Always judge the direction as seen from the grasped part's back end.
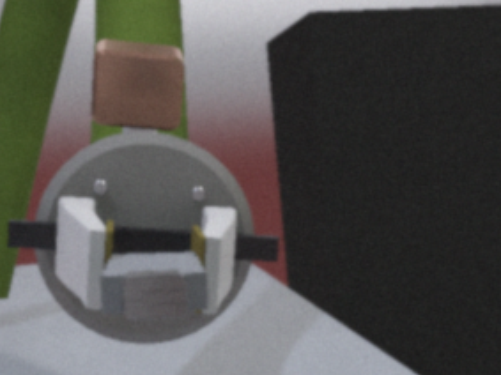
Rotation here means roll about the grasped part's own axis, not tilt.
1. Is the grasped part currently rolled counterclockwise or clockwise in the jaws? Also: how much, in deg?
clockwise, 5 deg
